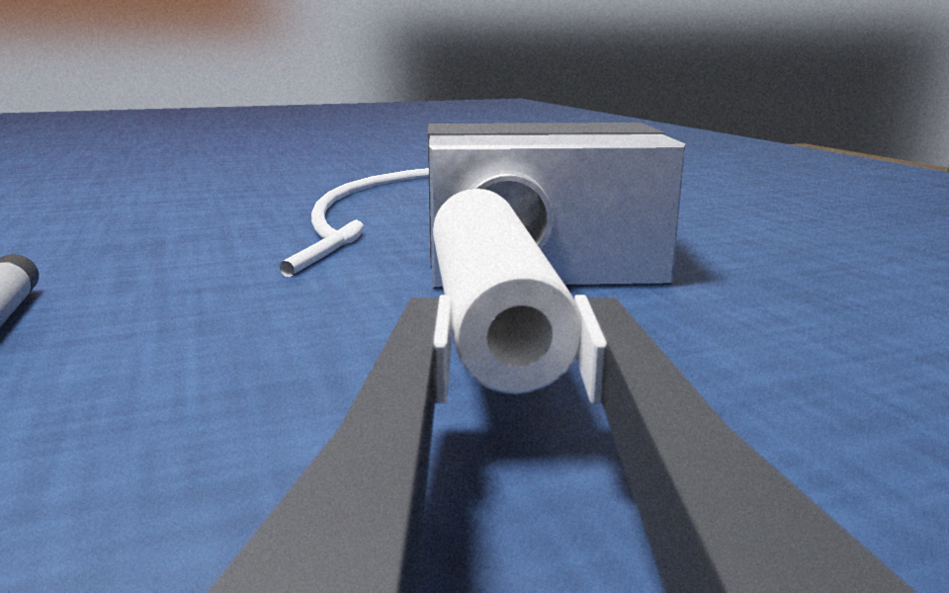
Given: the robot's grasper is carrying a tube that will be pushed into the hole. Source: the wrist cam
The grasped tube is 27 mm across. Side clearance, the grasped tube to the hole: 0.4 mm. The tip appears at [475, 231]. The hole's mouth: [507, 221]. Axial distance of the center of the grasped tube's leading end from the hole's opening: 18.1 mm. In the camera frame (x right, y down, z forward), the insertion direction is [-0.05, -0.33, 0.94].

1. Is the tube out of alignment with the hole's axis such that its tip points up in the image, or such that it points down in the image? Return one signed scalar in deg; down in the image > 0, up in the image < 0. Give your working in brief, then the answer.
Tip at [475, 231]
50 mm back along its center line: [496, 279]
If it were straight, that would be at [485, 279]
The difference has a component of 0.5 px down in the image
At about 3.74 px/mm, that's 0.5 / 3.74 = 0.1 mm
Its rear end leans asin(0.1 / 50) = 0° that way
Final answer: 0
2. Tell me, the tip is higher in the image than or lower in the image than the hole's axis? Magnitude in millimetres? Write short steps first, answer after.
Tip at [475, 231], hole at [507, 221]
Gap along the axis ≈ 18.1 mm
Pushed straight in, it lands at [473, 218]
Its miss has a component of 3.2 px up in the image
Scale that way ≈ 2.86 px/mm
Offset = 3.2 / 2.86 = 1.1 mm
Final answer: Higher, 1.1 mm
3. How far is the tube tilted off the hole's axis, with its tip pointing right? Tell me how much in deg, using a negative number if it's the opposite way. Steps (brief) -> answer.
Tip at [475, 231]
50 mm back along its center line: [496, 279]
If it were straight, that would be at [485, 279]
The difference has a component of 10.4 px right
At about 3.93 px/mm, that's 10.4 / 3.93 = 2.6 mm
Its rear end leans asin(2.6 / 50) = 3° that way, so its tip points left
Final answer: -3
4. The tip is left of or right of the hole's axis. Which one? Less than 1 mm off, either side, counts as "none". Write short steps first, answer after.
Tip at [475, 231], hole at [507, 221]
Gap along the axis ≈ 18.1 mm
Pushed straight in, it lands at [473, 218]
Its miss has a component of 34.2 px left
Scale that way ≈ 2.91 px/mm
Offset = 34.2 / 2.91 = 11.8 mm
Final answer: Left
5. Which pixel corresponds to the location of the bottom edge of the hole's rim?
[506, 259]
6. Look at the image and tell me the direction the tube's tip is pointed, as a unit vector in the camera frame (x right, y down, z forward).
[-0.10, -0.33, 0.94]
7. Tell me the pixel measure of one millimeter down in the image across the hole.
2.9
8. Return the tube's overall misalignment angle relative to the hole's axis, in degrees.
3 degrees
